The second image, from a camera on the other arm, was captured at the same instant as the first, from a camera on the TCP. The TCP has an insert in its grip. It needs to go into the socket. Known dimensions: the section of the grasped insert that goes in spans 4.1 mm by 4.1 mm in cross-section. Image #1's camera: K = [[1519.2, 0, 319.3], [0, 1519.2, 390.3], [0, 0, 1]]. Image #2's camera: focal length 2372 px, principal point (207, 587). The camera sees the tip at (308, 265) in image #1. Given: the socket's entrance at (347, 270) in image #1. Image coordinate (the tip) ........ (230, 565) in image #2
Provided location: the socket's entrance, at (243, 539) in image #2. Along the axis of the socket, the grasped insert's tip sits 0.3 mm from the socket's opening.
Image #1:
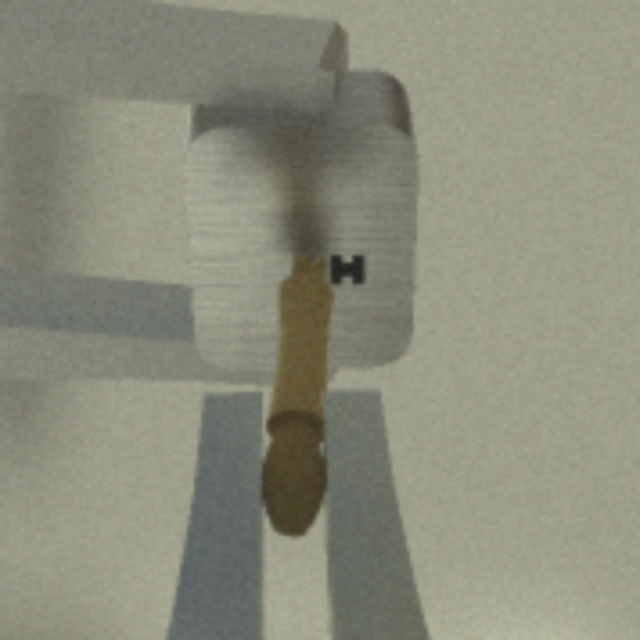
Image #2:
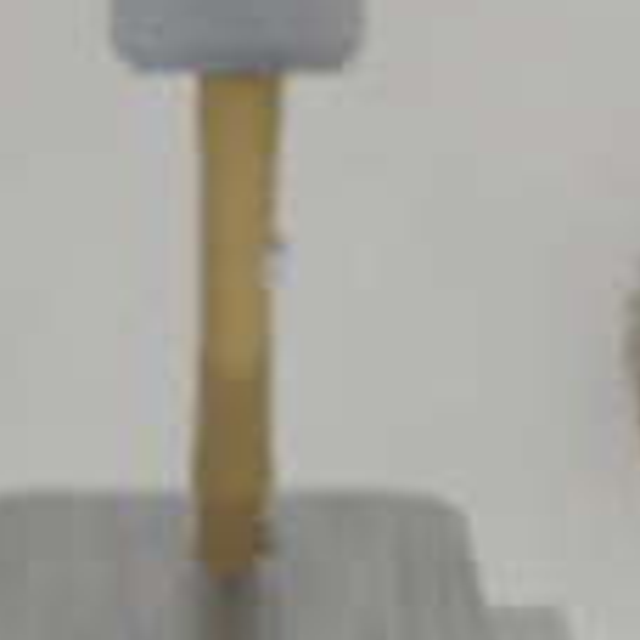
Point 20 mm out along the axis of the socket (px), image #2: (245, 259)
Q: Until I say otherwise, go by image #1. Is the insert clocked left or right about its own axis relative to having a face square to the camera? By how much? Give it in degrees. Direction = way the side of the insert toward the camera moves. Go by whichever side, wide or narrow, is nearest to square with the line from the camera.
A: Hard to tell from this view: probably between 3° left and 28° right. I'd look again from closer, or from another side.
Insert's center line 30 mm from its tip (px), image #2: (239, 131)
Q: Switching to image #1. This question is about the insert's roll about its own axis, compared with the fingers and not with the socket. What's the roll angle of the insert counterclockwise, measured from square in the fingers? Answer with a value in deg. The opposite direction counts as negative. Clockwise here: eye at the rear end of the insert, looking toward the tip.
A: -10
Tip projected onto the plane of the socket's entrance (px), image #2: (230, 569)
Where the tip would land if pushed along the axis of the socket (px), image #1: (308, 264)
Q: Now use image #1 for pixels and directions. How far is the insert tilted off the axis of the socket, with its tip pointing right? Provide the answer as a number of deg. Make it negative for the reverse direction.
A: 3
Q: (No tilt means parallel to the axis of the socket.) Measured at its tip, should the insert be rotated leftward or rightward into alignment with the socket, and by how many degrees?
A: Leftward, 3°
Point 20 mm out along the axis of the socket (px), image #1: (354, 358)
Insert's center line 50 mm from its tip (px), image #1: (290, 524)
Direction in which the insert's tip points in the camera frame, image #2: [-0.01, 0.88, 0.47]
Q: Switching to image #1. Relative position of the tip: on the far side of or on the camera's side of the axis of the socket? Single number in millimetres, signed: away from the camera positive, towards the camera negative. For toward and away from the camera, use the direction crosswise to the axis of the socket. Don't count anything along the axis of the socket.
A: -1.2
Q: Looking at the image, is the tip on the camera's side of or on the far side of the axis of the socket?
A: Camera's side
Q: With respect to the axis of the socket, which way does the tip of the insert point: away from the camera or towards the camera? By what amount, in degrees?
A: Towards, 1°
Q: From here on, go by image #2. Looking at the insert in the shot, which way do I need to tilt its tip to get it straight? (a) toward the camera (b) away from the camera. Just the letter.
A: a
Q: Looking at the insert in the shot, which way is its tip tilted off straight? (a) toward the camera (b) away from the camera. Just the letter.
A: b
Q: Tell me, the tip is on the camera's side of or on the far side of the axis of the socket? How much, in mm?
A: Camera's side, 5.1 mm
